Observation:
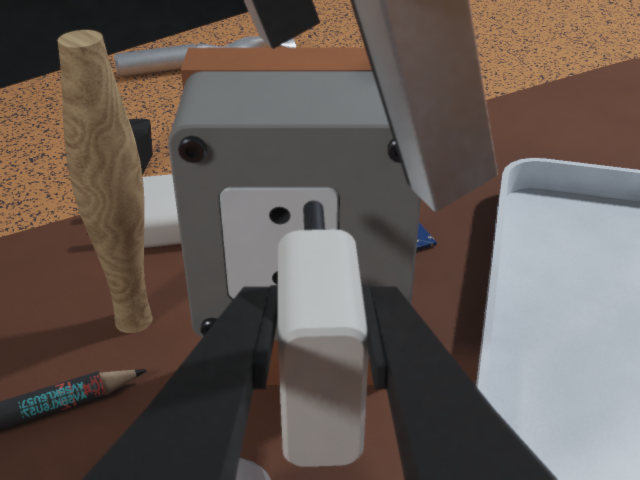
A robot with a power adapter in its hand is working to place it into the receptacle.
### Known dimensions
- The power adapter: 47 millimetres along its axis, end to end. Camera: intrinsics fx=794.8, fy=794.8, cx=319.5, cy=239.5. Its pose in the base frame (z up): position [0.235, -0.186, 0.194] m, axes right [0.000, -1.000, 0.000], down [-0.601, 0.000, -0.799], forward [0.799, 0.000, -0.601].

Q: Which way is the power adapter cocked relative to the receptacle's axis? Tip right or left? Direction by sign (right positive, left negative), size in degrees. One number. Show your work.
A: Tip at [313, 242]
30 mm back along its center line: [319, 337]
If it were straight, that would be at [312, 337]
The difference has a component of 7.0 px right
At about 5.22 px/mm, that's 7.0 / 5.22 = 1.3 mm
Its tail end leans asin(1.3 / 30) = 2° that way, so its tip points left
=> -2

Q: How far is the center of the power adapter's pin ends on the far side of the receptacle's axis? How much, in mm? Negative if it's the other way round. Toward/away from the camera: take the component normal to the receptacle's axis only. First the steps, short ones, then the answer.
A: Tip at [313, 242], receptacle at [280, 247]
Gap along the axis ≈ 11.4 mm
Pushed straight in, it lands at [313, 213]
Its miss has a component of 35.9 px to the near side
Scale that way ≈ 3.4 px/mm
Offset = 35.9 / 3.4 = 10.6 mm
=> -10.6

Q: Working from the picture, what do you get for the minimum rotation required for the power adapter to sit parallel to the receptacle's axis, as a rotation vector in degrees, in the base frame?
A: [0, 0, -3]

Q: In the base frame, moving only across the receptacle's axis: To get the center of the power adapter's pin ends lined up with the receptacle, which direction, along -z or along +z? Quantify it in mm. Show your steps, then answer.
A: Move right ≈ -7.4 mm, along [0.00, -1.00, -0.05]
Move to the far side ≈ 10.5 mm, along [0.00, 0.05, -1.00]
z: -7.4 × -0.05 + 10.5 × -1.0 = -10.1 mm
=> -z, 10.1 mm

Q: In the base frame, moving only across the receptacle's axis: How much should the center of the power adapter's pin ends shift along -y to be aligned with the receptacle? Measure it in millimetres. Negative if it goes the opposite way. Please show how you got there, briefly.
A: Move right ≈ -7.4 mm, along [0.00, -1.00, -0.05]
Move to the far side ≈ 10.5 mm, along [0.00, 0.05, -1.00]
y: -7.4 × -1.0 + 10.5 × 0.05 = 7.9 mm
=> -7.9

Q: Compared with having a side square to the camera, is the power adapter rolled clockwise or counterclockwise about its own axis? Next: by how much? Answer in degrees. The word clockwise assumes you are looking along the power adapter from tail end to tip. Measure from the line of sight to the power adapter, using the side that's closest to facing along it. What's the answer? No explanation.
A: Clockwise, 3°

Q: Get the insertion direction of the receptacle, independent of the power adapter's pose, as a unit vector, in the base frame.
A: [1.00, 0.00, 0.00]

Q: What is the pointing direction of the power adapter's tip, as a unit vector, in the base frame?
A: [1.00, 0.04, 0.00]

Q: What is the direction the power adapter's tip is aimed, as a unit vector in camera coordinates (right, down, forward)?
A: [-0.04, -0.60, 0.80]

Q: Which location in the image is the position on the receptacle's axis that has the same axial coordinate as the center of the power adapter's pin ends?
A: [279, 278]

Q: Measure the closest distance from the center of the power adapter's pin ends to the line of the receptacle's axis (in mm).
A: 12.9 mm
